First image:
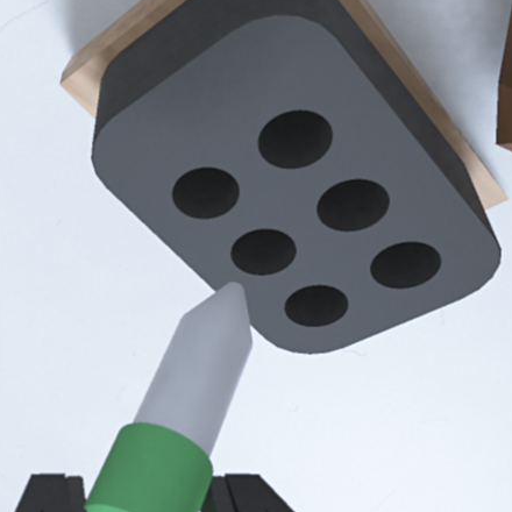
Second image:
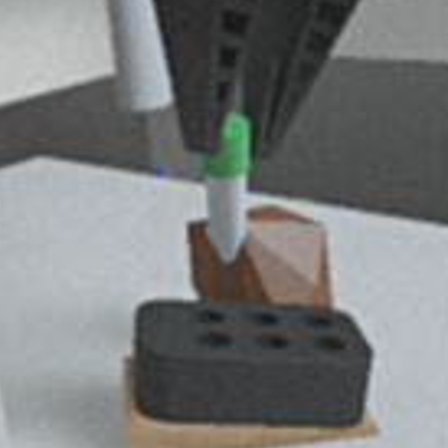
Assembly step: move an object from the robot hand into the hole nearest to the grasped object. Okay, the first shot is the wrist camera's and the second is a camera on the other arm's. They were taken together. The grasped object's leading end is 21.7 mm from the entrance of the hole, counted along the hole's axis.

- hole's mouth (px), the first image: [205, 193]
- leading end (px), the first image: [235, 288]
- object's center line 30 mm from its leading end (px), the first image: [159, 465]
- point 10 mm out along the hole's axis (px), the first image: [206, 234]
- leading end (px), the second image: [227, 259]
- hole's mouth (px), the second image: [213, 339]
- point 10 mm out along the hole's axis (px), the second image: [216, 304]
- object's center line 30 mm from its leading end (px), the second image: [224, 161]
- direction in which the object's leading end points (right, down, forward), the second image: [0.07, 0.78, 0.63]
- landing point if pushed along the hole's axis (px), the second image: [219, 335]
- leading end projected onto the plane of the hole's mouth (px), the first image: [228, 193]
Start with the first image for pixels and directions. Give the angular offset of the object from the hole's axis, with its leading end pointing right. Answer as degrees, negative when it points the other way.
+19
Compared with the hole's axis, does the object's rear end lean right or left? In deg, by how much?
left, 19°
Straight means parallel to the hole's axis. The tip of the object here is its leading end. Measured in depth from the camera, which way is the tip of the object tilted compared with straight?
Toward the camera
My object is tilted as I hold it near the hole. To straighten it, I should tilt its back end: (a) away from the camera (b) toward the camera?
b
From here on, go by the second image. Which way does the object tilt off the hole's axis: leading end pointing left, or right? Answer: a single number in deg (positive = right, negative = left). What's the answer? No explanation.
+6
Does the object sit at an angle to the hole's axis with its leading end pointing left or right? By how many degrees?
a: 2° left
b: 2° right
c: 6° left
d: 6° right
d
